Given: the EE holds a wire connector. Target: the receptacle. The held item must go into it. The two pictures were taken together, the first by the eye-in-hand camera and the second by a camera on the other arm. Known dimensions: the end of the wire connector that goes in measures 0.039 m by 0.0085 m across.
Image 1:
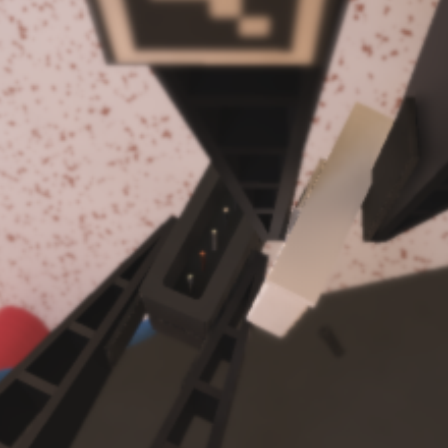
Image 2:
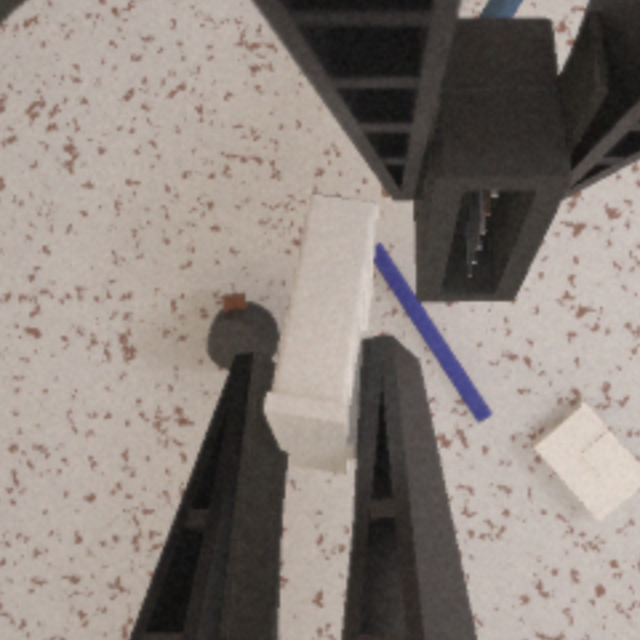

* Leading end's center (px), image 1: [301, 251]
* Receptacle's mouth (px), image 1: [219, 217]
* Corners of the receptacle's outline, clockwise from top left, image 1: [238, 142], [274, 156], [199, 301], [160, 284]
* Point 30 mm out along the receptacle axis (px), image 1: [216, 138]
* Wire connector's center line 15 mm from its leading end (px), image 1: [319, 223]
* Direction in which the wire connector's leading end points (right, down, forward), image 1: [-0.12, 0.37, 0.92]
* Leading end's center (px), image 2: [344, 254]
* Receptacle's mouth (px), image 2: [481, 250]
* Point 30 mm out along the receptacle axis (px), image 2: [496, 466]
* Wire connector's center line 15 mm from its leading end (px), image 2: [327, 356]
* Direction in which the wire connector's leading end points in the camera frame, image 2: [0.14, -0.89, 0.43]
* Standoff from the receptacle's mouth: 0.8 mm
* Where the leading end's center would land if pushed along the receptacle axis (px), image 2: [344, 249]
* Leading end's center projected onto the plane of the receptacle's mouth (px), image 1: [301, 252]

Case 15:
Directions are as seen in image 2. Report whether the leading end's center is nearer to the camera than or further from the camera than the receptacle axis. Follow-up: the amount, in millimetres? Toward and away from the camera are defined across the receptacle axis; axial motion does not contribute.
1.6 mm nearer

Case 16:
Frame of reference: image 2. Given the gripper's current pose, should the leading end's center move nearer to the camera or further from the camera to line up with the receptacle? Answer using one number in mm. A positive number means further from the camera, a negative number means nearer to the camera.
1.6

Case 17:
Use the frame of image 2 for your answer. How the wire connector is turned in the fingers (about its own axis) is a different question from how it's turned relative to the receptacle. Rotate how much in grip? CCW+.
+25.4°

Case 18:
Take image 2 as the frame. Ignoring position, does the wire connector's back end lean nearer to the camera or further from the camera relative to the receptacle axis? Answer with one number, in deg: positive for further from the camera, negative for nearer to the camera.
-0.7

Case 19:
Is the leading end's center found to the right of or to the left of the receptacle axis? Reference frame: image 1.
Right

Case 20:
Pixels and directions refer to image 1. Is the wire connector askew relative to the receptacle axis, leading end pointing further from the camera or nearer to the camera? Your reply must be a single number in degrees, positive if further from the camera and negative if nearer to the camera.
3.1

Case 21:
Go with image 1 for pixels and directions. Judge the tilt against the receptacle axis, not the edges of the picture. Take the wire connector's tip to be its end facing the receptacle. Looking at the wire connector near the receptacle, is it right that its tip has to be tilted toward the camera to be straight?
Yes
